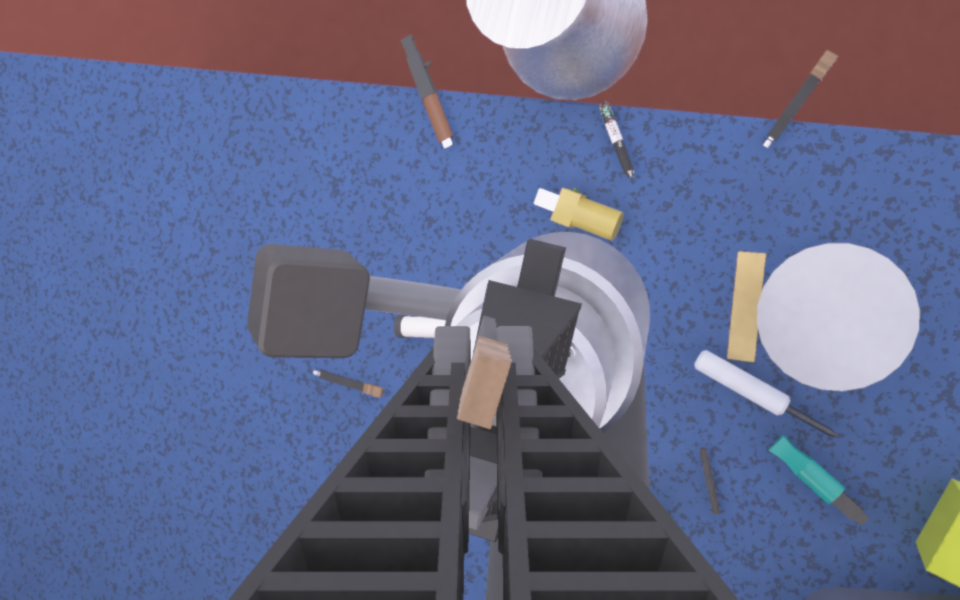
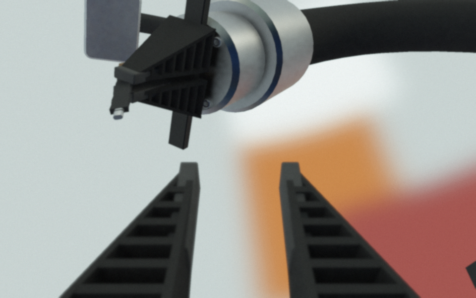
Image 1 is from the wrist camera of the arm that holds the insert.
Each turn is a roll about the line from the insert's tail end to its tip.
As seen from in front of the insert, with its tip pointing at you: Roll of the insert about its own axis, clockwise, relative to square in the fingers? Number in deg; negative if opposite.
-17
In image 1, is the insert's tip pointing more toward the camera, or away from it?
Away
